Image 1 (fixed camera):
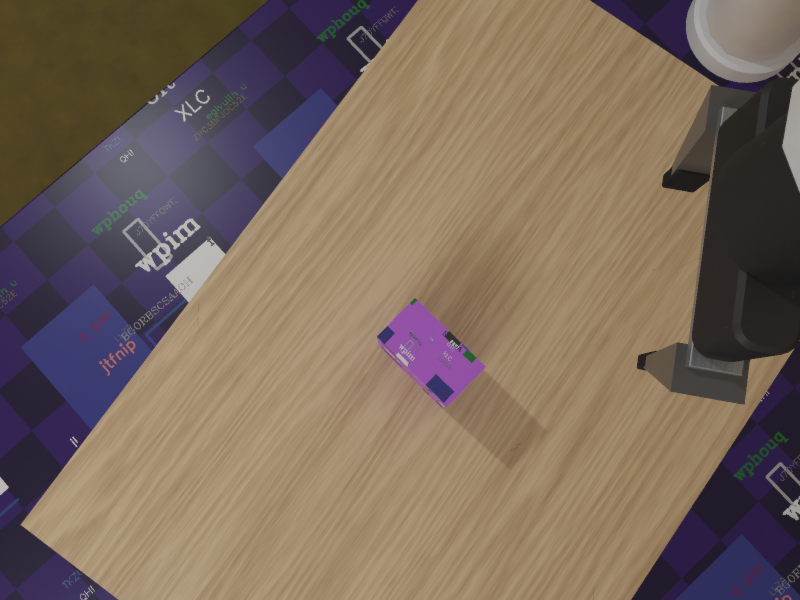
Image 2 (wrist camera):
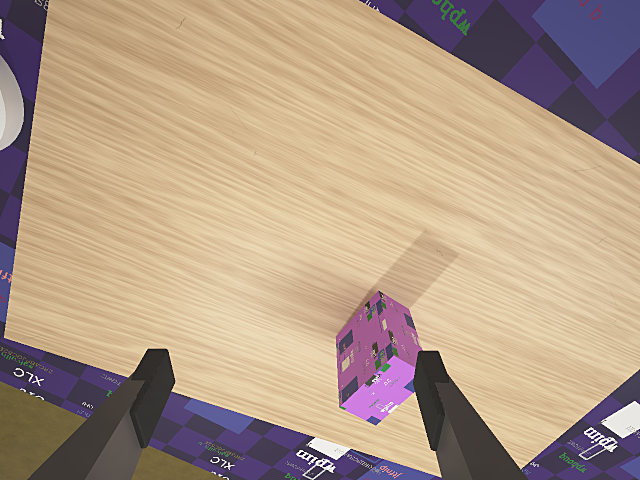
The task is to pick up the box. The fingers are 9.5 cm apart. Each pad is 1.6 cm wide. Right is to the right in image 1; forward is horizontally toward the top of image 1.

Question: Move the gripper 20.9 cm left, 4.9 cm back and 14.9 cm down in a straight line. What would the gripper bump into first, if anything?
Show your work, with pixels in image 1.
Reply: Path of the gripper's tip: [666, 272] to [313, 373]
Height above the table: 17.0 cm to 2.1 cm
Nothing is in the way.
Answer: Nothing
